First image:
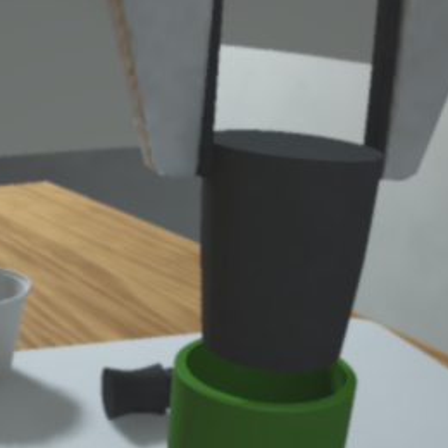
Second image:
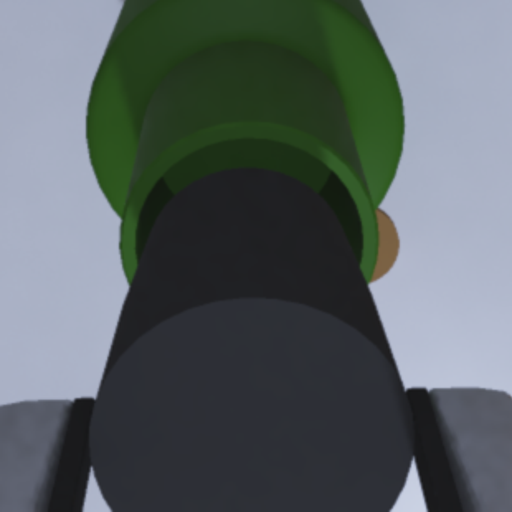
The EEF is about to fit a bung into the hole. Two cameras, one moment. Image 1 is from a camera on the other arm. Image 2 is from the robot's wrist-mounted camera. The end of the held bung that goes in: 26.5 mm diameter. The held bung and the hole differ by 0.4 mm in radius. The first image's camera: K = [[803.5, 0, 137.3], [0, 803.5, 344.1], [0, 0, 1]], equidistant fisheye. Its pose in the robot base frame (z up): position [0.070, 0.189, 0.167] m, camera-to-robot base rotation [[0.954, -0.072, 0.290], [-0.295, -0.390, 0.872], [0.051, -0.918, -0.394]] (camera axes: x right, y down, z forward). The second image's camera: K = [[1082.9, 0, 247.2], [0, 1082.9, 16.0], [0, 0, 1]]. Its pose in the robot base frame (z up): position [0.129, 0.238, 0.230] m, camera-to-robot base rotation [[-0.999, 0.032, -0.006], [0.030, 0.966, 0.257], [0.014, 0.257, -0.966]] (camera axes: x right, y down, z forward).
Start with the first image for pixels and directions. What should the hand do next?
It's lined up and straight, so push it straight in.
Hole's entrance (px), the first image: [266, 366]
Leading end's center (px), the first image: [271, 342]
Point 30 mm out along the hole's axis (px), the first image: [286, 190]
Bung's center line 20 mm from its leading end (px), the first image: [285, 225]
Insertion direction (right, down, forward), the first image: [-0.05, 0.92, 0.39]
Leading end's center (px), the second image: [247, 261]
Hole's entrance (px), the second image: [249, 245]
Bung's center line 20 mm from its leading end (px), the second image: [249, 359]
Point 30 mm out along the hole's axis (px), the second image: [254, 394]
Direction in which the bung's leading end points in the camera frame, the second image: [-0.01, -0.26, 0.97]
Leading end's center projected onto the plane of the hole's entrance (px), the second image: [246, 243]
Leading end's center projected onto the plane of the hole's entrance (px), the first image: [268, 366]
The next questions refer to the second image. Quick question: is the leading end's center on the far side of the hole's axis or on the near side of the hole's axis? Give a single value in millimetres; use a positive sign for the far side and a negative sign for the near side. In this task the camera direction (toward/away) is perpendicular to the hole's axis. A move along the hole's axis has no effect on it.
-0.2
